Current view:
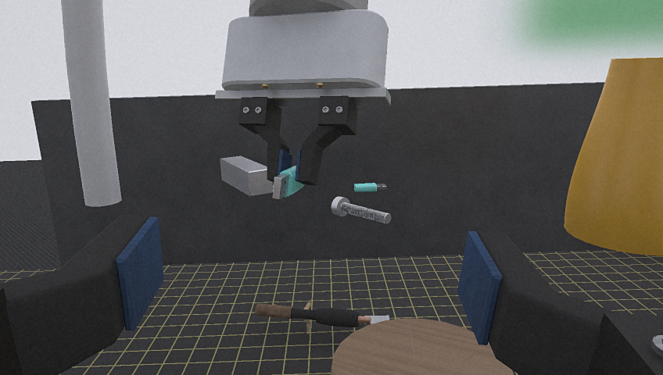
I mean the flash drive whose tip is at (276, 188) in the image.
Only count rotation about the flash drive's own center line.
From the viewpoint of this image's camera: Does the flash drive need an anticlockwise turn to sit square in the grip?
yes
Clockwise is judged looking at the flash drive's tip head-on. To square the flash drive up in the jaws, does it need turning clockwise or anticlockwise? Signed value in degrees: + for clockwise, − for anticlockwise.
-9
